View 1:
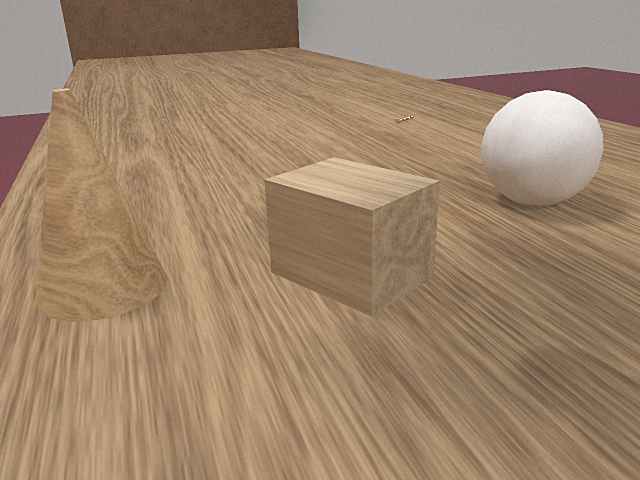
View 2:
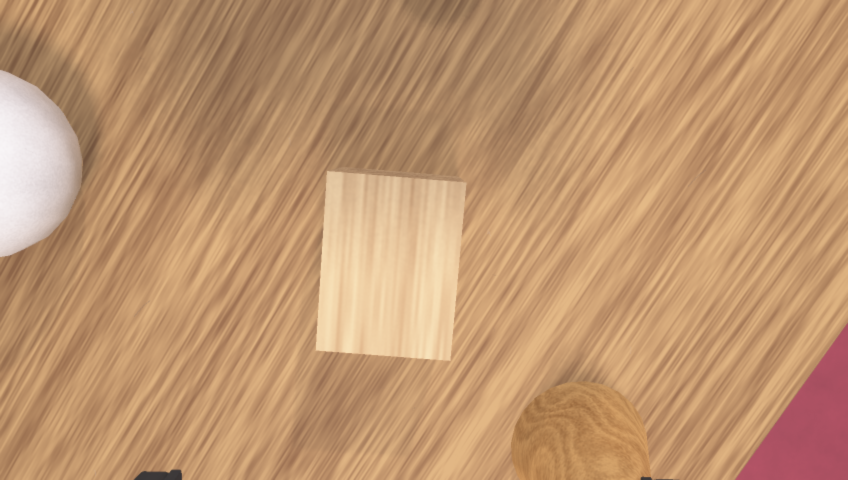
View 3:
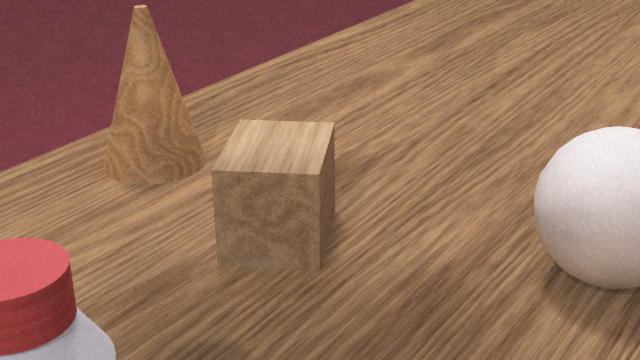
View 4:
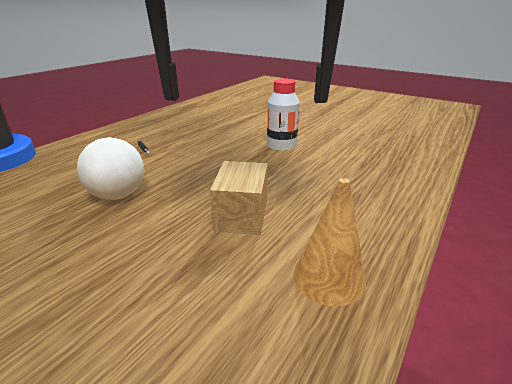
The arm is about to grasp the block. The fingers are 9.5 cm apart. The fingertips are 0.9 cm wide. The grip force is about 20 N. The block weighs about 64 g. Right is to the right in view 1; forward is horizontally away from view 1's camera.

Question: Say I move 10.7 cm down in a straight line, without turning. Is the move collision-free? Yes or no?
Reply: Yes
